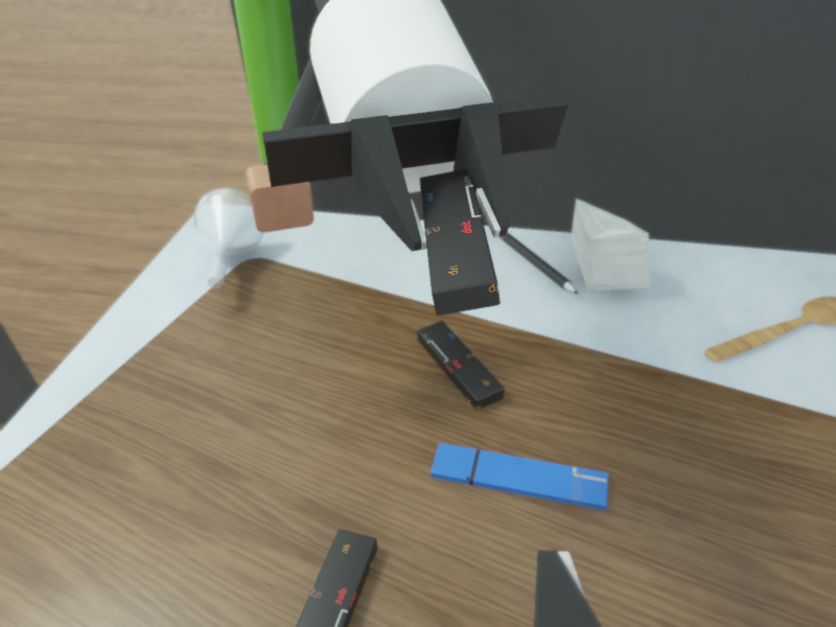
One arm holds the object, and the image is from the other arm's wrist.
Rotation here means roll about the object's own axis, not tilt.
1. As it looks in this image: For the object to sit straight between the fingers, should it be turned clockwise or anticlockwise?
clockwise
